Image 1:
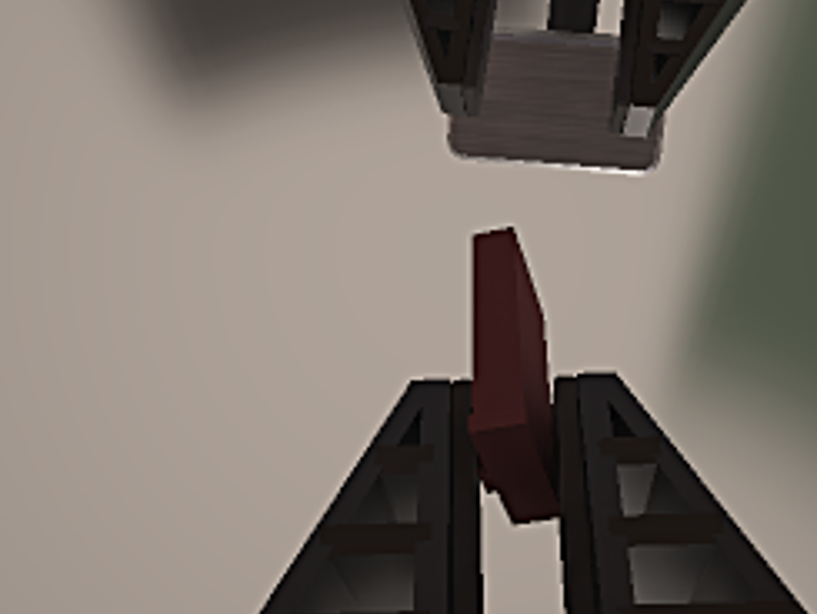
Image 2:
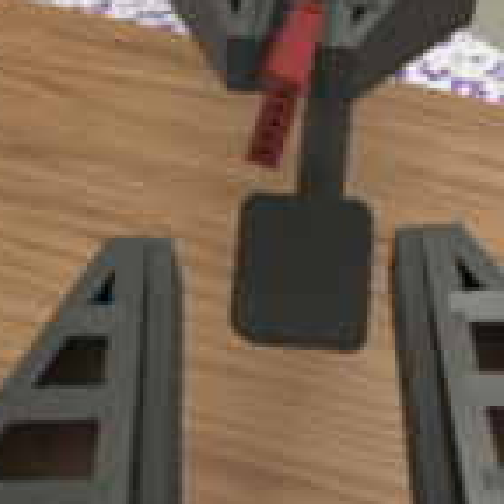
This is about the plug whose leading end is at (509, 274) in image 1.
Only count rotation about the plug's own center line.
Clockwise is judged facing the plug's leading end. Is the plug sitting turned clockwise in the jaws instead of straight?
yes

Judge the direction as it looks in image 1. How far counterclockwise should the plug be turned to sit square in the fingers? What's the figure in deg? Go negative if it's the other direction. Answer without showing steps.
-12
